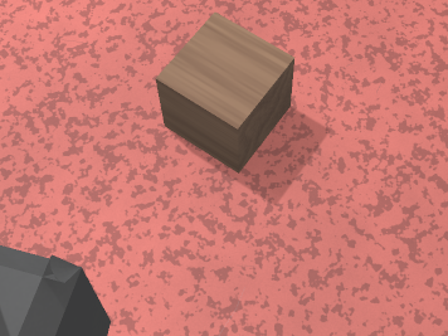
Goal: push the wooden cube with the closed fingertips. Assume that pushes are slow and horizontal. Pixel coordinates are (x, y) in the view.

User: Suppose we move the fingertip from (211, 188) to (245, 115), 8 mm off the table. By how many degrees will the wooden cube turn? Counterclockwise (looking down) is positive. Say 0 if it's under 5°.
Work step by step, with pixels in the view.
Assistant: In the view, it goes mostly up.
The center of mass is at (226, 93). Projected to the push's height, it's at (227, 108).
The push's line passes right of the center of mass.
Pushing up, right of the center of mass, turns it counterclockwise.
Answer: 38
